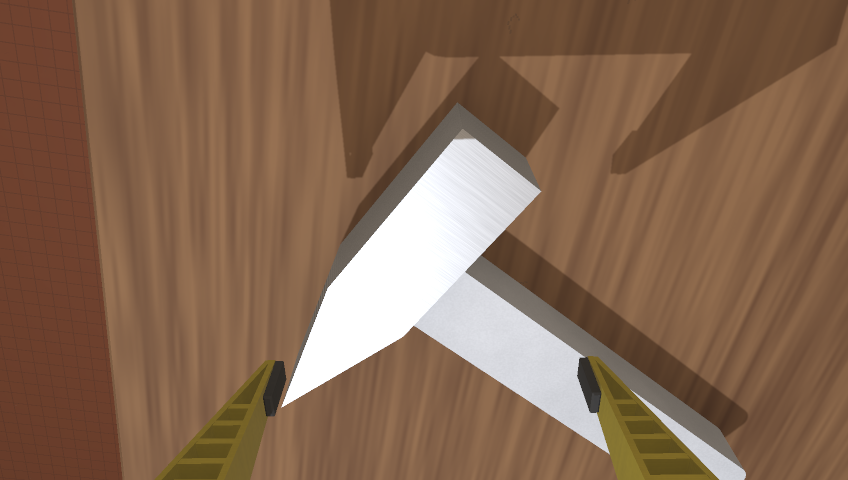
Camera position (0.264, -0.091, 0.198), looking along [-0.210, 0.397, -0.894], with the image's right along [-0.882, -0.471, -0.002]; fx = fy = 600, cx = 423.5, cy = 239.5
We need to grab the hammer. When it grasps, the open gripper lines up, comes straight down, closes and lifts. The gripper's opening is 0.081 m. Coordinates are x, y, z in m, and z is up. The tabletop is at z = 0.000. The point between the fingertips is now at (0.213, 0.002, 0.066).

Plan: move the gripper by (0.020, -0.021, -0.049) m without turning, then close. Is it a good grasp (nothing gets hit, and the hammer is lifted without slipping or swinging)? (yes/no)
no

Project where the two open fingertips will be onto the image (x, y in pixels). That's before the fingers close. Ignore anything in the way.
(282, 206) and (529, 202)
